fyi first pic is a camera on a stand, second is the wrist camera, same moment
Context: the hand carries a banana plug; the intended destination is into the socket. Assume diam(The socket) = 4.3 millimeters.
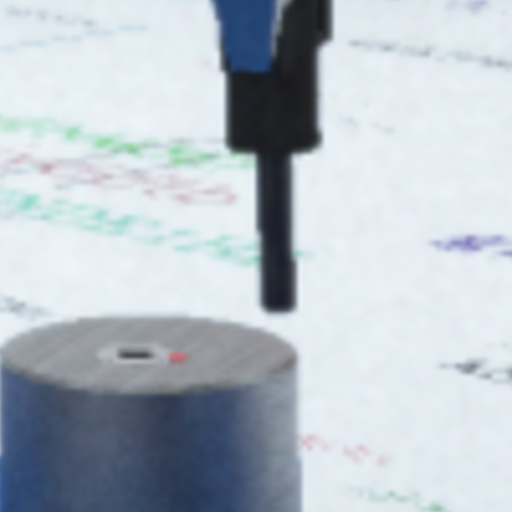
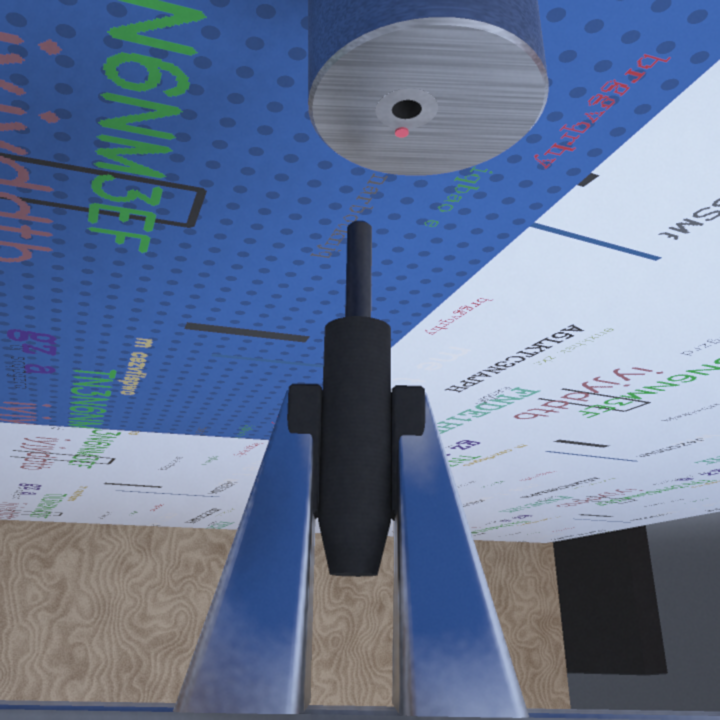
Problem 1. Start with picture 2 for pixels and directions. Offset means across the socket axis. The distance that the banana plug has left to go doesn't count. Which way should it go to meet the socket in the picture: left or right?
Right

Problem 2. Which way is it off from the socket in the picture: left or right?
Left

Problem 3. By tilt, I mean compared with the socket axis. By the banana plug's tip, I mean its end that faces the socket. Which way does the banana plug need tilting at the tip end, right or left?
Left

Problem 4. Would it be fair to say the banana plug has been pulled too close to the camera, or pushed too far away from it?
pushed

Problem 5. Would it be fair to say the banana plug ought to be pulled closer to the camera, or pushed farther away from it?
pulled

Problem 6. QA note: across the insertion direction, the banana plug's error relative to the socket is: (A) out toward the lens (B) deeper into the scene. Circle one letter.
B
